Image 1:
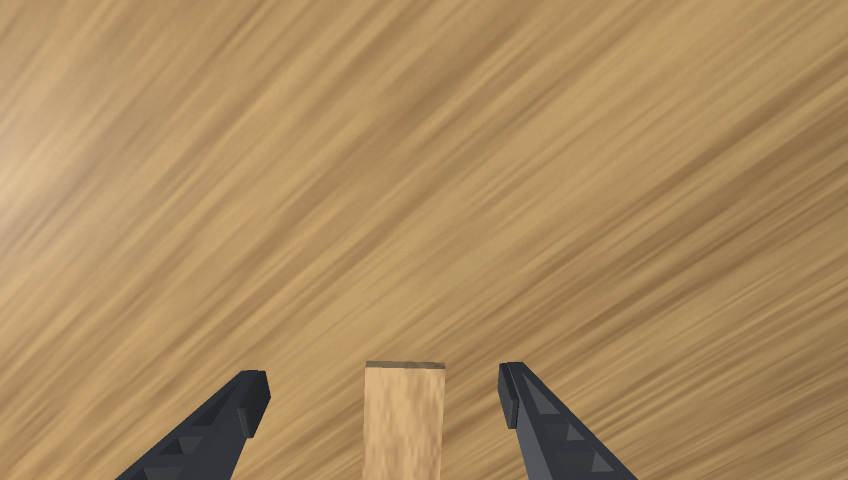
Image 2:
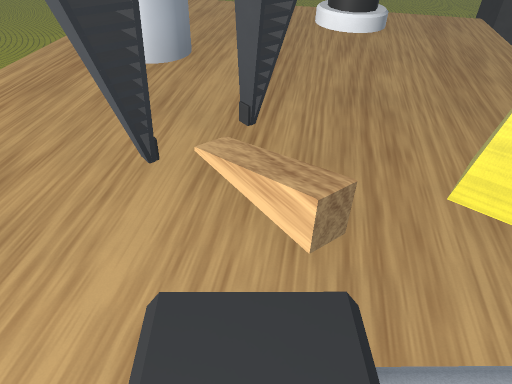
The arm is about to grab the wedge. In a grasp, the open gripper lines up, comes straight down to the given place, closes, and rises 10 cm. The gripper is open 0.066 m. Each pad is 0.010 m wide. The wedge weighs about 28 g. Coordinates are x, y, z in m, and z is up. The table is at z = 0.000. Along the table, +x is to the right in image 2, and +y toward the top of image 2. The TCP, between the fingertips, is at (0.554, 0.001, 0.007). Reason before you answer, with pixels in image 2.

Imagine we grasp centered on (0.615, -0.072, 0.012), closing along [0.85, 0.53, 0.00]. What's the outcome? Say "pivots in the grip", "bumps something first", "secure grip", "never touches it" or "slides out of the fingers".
Open fingertips: (255, 236) and (363, 190)
Their height above the table: 0.012 m
Way in: clear.
The fingers overlap it by 0.019 m from their tips.
Width at the pads: 0.024 m
Once gripped, the pads press on it head-on.
Weight: about 28 g
Center of mass: (277, 184), 0.027 m horizontally from the middle of where it's gripped
The pads can hold that.
Answer: secure grip
